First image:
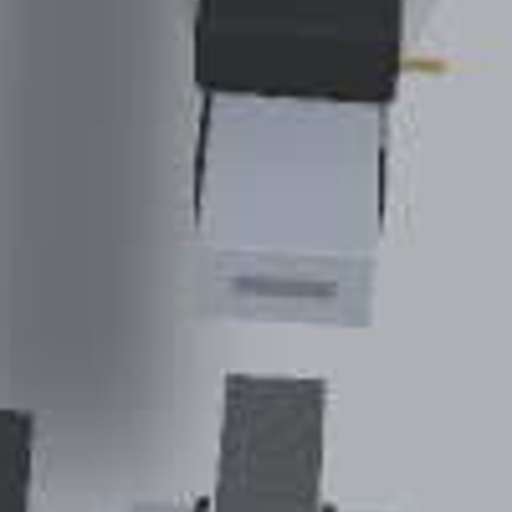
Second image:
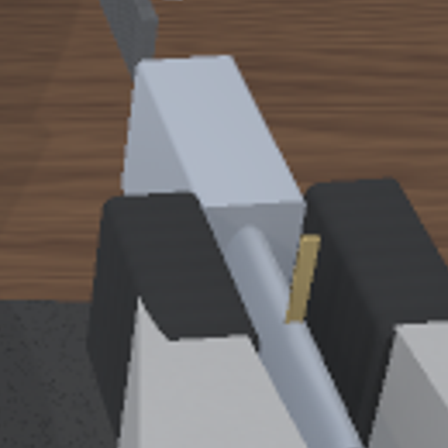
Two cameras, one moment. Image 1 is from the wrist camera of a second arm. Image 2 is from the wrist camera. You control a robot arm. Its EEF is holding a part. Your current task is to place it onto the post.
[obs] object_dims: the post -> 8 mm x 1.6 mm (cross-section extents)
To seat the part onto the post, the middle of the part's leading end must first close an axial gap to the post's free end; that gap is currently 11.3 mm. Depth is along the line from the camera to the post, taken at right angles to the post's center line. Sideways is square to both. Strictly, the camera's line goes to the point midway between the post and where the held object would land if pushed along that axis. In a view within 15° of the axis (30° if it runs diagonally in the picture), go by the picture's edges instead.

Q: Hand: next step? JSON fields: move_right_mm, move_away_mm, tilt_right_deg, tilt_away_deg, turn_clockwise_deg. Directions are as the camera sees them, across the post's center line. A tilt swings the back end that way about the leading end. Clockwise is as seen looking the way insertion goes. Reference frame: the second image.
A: {"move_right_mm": 0.2, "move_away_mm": 0.2, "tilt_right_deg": 0, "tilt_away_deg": 0, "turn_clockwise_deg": 0}
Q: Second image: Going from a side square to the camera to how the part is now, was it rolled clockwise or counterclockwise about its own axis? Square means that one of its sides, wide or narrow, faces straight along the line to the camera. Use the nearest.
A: clockwise
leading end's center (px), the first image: [284, 287]
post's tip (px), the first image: [275, 383]
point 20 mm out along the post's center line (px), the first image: [287, 216]
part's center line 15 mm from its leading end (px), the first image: [292, 171]
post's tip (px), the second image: [146, 52]
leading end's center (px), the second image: [175, 122]
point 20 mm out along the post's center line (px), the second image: [203, 182]
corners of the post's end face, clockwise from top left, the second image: [142, 20], [158, 19], [150, 84], [134, 84]
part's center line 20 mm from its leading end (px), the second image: [239, 267]
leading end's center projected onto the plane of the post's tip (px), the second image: [144, 51]
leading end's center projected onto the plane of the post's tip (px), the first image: [277, 385]
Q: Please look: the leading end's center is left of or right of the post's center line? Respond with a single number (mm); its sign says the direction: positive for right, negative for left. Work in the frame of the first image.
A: 0.1
